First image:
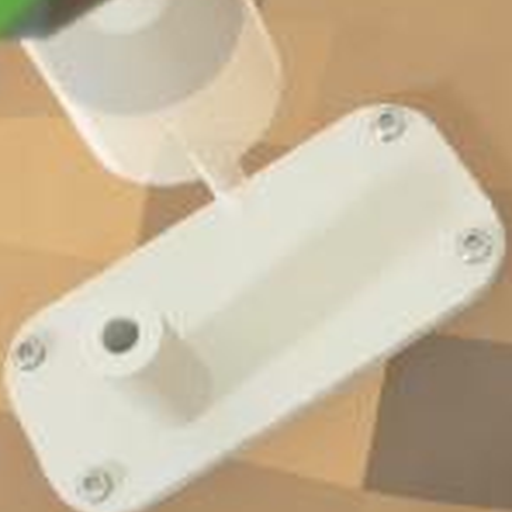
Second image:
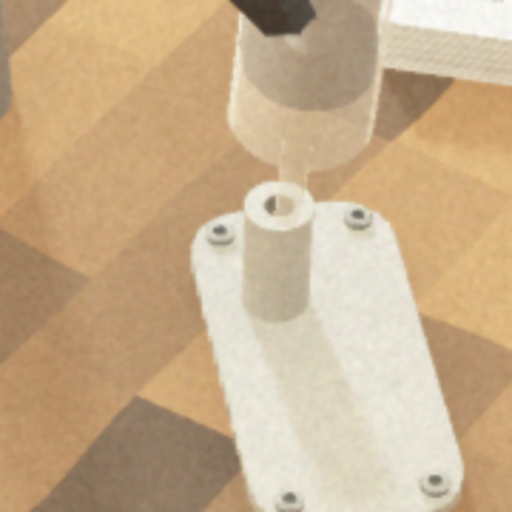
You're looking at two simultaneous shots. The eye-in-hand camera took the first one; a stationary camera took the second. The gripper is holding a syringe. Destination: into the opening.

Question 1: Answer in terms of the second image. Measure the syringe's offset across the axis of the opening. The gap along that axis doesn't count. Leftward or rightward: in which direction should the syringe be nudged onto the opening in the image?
Leftward
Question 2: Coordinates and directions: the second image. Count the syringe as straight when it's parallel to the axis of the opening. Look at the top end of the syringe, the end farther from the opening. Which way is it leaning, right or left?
Right
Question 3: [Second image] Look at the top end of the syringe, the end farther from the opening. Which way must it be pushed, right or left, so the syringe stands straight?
Left
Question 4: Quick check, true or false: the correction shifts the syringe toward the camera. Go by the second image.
False
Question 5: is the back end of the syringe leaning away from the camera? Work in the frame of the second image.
no
